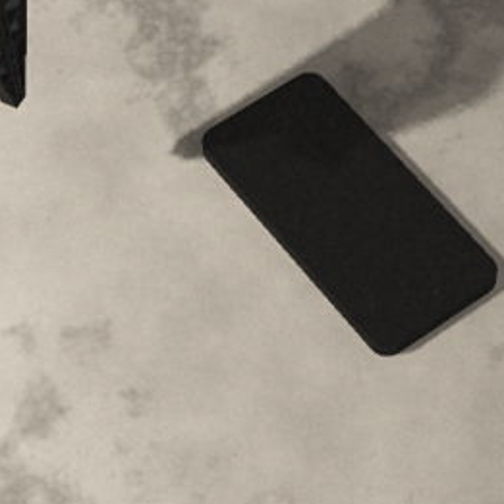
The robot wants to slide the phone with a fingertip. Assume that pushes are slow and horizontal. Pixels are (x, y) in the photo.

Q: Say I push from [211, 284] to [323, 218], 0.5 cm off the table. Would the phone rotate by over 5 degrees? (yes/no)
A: no
